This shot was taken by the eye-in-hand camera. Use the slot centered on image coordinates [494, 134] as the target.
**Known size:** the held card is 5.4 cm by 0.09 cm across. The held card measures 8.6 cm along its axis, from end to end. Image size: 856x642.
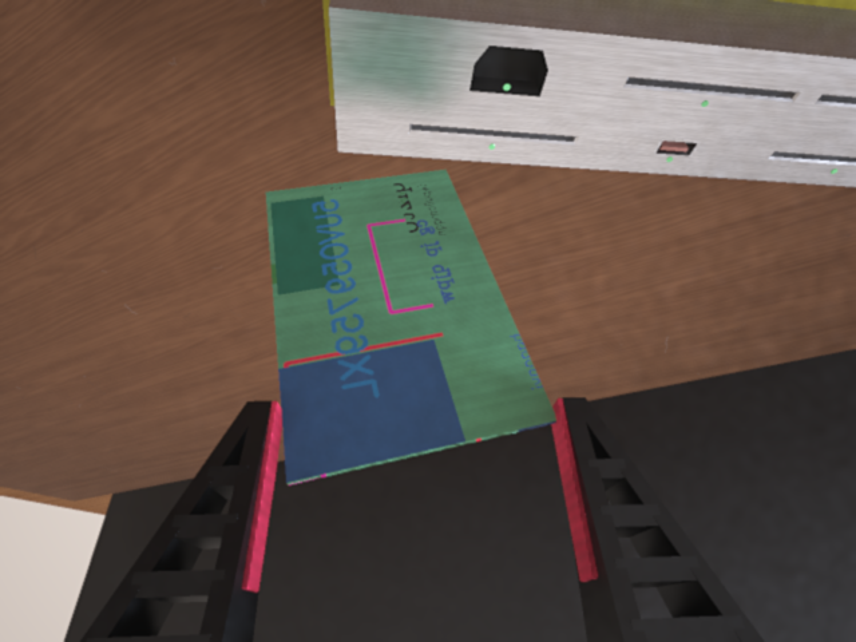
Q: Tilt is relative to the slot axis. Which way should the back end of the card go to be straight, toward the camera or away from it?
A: Away from the camera, by 2.1°.
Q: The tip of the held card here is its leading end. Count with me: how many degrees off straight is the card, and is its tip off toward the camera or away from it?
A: 2.1 degrees, away from the camera.
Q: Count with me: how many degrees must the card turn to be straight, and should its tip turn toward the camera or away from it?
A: 2.1 degrees, toward the camera.
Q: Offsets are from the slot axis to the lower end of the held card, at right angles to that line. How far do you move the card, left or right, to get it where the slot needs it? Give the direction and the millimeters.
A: 43.3 mm right
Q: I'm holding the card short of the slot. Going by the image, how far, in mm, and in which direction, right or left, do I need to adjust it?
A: 43.3 mm, right
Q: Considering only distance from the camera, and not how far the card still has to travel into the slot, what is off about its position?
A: It is too close to the camera
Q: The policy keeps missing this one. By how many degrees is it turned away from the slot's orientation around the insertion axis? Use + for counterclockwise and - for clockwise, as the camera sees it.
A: 3.6°
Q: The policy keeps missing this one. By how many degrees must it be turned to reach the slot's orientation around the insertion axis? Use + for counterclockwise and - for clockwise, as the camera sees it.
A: -3.6°
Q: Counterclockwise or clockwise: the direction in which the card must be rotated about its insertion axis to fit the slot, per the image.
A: clockwise
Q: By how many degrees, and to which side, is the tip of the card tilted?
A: 12.5° to the left
